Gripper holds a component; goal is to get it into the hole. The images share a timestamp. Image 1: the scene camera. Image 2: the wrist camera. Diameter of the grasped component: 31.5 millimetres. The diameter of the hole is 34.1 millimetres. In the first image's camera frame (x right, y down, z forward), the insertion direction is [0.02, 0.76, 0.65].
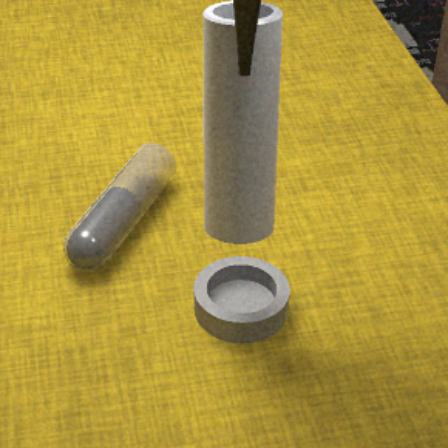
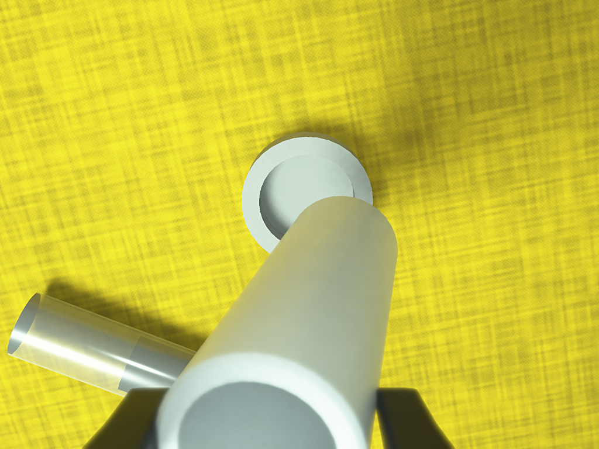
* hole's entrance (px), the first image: (241, 288)
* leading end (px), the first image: (239, 226)
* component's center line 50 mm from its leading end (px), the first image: (240, 122)
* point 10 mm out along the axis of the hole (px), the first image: (242, 273)
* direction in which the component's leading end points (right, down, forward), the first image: [0.02, 0.87, 0.50]
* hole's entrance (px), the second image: (307, 202)
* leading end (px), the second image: (342, 249)
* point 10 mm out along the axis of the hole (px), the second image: (307, 209)
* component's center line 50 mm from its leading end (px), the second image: (312, 321)
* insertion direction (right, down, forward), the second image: [0.00, -0.27, 0.96]
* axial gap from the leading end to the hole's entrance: 47.2 mm
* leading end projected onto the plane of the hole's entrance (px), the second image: (333, 209)
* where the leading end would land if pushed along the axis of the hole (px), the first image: (236, 301)

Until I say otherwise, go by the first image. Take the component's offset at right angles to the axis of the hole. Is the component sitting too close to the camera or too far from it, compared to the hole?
Too close

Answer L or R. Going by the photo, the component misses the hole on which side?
L

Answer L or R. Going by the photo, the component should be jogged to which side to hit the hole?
R

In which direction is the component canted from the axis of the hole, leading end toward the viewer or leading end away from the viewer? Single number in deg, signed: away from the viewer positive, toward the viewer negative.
-11

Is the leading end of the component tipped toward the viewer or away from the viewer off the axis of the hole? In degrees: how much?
toward, 11°

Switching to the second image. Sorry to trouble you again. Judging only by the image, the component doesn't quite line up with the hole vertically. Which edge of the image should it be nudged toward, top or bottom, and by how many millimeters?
Top, 2.5 mm
